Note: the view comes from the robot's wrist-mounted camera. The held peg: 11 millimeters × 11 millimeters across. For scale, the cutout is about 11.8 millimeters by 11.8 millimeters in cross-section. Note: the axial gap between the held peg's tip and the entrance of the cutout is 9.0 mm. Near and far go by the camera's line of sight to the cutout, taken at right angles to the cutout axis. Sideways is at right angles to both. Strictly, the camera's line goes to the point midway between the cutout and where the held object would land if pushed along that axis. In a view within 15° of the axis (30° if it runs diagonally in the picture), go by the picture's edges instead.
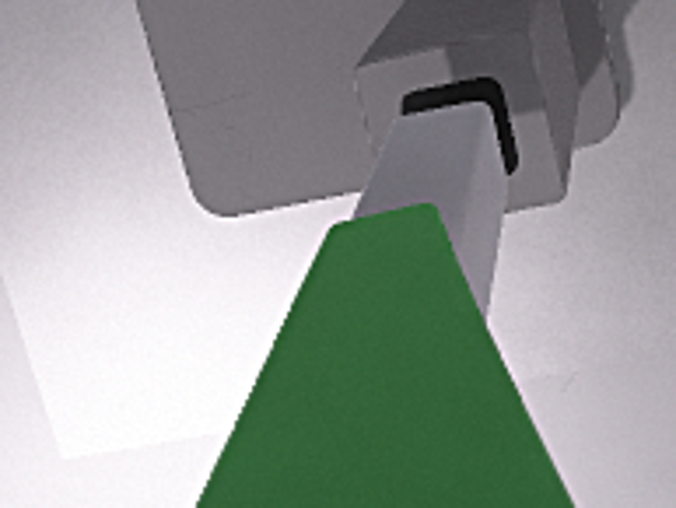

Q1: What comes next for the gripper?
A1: It's lined up and straight, so slide it straight in.
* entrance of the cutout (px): (459, 133)
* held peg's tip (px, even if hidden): (450, 155)
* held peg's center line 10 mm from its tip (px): (441, 185)
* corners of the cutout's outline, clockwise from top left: (396, 94), (498, 73), (522, 172), (421, 192)
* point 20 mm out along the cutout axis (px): (438, 187)
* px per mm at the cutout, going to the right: 8.9
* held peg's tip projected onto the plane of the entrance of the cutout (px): (459, 132)
